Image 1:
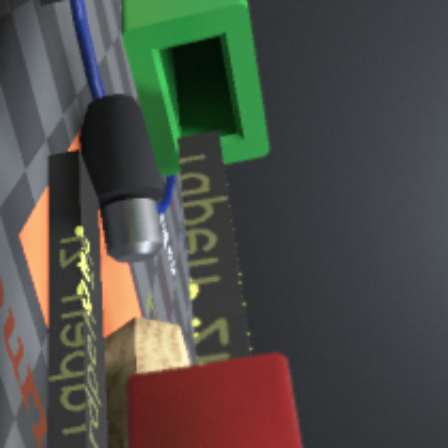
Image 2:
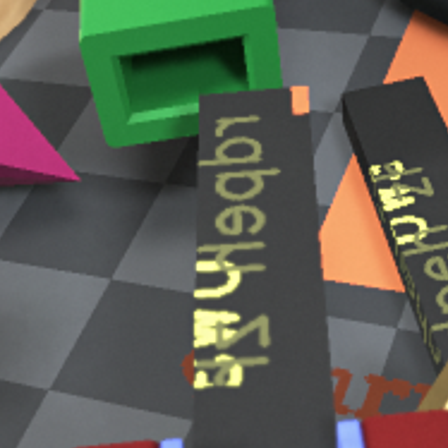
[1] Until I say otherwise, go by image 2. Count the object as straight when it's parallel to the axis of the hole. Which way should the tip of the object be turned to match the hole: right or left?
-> Left
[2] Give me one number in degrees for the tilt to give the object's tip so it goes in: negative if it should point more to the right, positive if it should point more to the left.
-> +3°
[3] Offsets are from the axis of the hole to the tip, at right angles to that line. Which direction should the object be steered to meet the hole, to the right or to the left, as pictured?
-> It should be steered to the left.
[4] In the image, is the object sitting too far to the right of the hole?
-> Yes
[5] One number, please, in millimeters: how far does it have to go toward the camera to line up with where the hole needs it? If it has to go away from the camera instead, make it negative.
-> +1.0 mm
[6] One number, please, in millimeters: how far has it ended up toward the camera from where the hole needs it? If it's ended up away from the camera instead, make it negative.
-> -1.0 mm
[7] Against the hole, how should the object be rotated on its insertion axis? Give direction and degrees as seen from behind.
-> Anticlockwise 3°
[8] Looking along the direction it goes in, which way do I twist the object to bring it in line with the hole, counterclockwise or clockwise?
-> Twist it 3° counterclockwise.
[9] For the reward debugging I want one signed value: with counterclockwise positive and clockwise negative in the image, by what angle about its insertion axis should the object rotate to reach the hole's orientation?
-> 3°
